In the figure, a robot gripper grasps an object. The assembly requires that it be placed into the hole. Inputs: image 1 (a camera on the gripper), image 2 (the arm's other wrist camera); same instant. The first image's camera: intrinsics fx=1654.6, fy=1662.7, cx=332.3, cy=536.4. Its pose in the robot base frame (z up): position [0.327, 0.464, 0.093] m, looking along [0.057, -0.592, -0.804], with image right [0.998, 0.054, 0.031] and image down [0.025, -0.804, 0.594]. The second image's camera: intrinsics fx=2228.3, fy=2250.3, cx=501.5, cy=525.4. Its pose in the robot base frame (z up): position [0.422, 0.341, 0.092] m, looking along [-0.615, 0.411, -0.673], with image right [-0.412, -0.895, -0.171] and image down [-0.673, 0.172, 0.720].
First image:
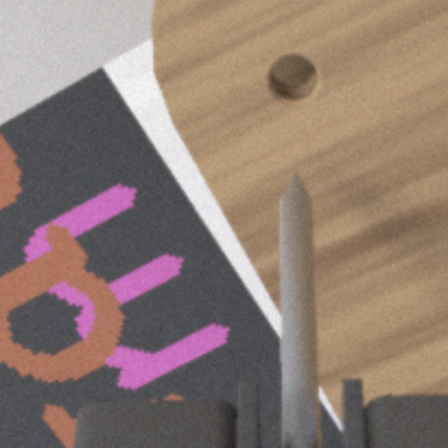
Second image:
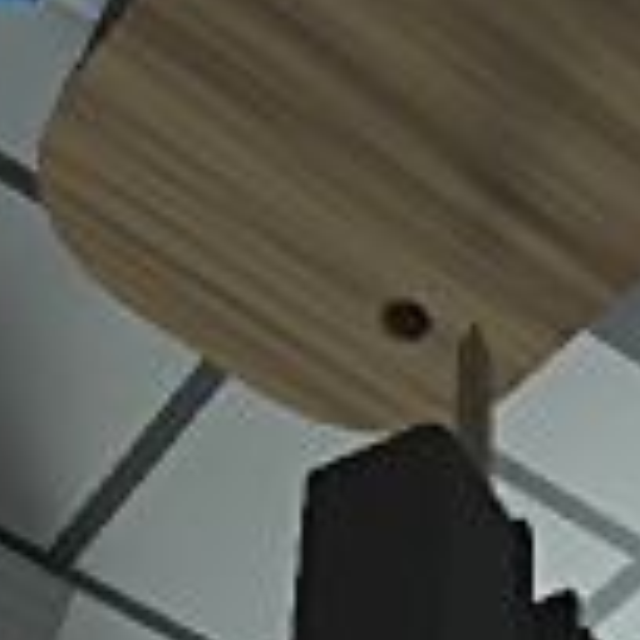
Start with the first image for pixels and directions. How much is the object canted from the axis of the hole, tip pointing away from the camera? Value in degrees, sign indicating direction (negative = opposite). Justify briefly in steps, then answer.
If it were straight, the object would be seen about 24° from end-on
It's seen about 36° from end-on
Its back end leans 36 - 24 = 12° away from the camera, so its tip points towards the camera
So: -12
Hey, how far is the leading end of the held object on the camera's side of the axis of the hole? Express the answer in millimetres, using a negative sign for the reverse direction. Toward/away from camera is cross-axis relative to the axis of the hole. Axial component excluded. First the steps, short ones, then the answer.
The first image: tip at (295, 174), hole at (294, 79)
The second image: tip at (474, 323), hole at (404, 321)
Let g be the gap along the axis, d the offset away from the first image's camera, and s the offset to the right in the first image
s ≈ -0.2 mm
In the first image it looks 7.2 mm out along the axis: 0.36 g + 0.93 d = 7.2
In the second image it looks -1.4 mm out along the axis: 0.69 g - 0.5 d - 0.53 s = -1.4
Solving: g = 2.7 mm, d = 6.7 mm
So: -6.7
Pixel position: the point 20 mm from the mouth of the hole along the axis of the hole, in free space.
(298, 188)
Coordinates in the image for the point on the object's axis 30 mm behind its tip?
(301, 439)
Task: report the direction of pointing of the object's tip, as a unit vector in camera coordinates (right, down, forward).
[-0.03, -0.74, 0.67]
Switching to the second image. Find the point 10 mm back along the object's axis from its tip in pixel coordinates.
(473, 408)
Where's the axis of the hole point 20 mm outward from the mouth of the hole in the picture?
(348, 509)
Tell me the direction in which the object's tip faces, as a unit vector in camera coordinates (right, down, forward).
[-0.01, -0.67, 0.75]
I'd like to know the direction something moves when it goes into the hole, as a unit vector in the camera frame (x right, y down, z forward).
[0.17, -0.72, 0.67]
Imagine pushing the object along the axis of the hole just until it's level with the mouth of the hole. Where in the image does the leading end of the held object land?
(480, 299)
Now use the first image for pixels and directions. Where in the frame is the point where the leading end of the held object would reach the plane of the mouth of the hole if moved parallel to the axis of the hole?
(294, 160)
